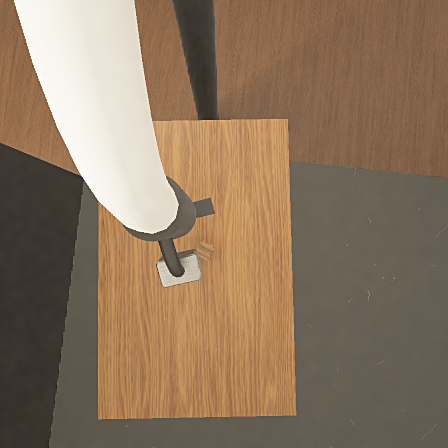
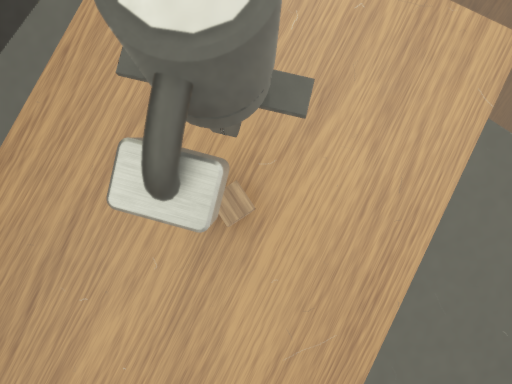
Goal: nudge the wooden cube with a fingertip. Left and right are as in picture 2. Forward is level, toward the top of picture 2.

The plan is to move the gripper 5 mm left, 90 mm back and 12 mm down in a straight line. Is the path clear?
No
